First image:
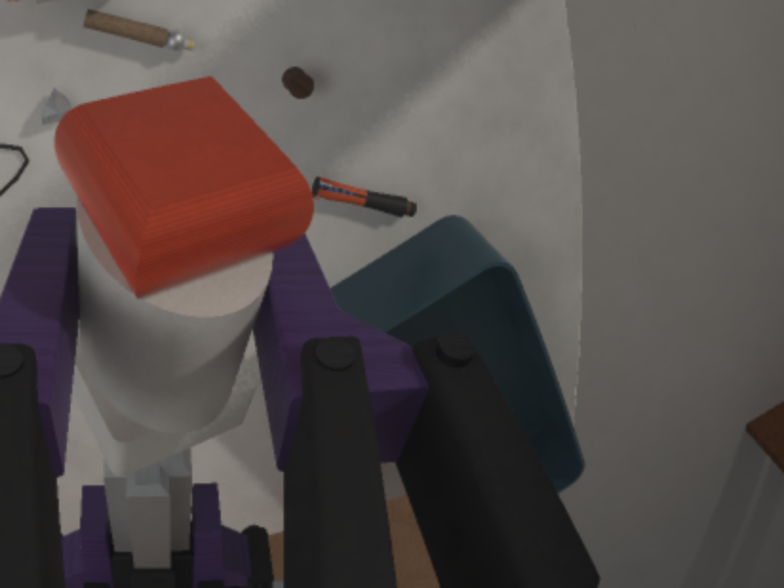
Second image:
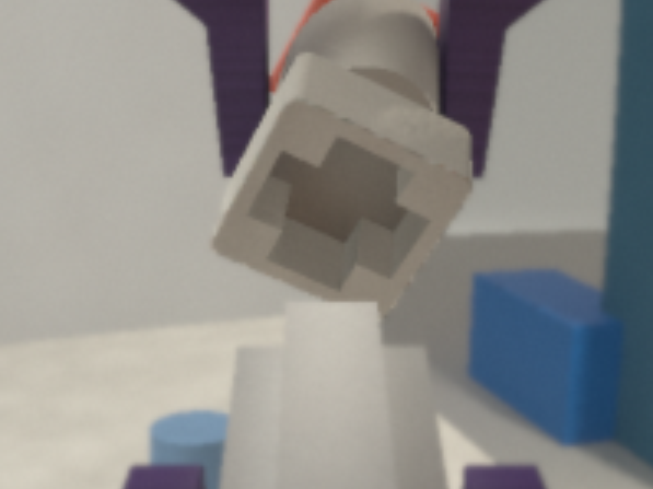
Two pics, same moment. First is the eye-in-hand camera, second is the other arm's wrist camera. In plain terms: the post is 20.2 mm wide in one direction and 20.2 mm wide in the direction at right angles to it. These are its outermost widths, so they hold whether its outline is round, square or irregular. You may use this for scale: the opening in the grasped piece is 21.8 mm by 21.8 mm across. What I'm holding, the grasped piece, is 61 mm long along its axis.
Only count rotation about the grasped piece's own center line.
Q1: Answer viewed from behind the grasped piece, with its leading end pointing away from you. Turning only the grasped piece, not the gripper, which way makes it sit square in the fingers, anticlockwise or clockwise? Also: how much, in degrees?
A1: 26° clockwise
